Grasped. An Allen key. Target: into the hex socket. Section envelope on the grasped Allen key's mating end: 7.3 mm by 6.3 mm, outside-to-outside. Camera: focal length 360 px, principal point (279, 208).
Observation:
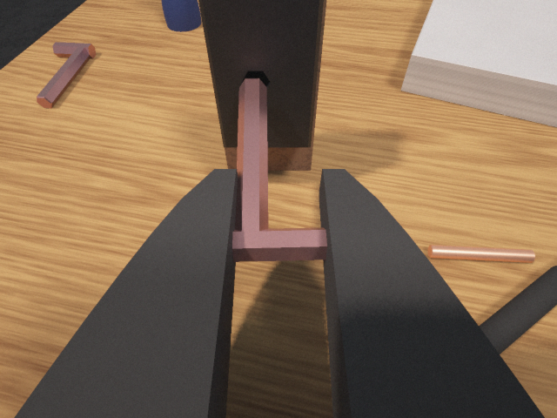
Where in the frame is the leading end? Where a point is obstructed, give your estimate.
(252, 86)
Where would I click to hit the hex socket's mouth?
(256, 82)
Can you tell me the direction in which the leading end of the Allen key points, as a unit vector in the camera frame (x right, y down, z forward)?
[-0.02, -0.90, 0.43]
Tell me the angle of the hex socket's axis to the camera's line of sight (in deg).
33°
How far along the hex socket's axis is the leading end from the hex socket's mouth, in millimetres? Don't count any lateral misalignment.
1.7 mm
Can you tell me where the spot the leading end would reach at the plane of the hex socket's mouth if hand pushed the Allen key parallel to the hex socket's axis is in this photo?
(253, 82)
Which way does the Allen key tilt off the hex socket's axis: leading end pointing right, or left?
left
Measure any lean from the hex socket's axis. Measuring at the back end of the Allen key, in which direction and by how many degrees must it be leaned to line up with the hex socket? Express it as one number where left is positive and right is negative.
+3°
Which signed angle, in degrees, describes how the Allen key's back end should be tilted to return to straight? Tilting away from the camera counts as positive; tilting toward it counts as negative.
-12°
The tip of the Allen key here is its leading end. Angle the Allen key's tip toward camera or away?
away
